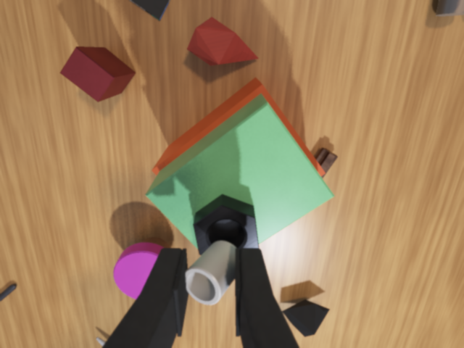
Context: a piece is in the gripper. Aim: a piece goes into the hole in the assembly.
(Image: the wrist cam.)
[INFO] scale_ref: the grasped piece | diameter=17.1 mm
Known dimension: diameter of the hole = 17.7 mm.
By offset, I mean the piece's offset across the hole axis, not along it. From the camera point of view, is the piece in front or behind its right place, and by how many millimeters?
Behind, 2.7 mm
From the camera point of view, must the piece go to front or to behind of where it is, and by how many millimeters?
To front, 2.7 mm
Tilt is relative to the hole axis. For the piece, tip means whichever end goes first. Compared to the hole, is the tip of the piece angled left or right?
Right.
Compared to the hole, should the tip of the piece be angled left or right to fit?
Left.
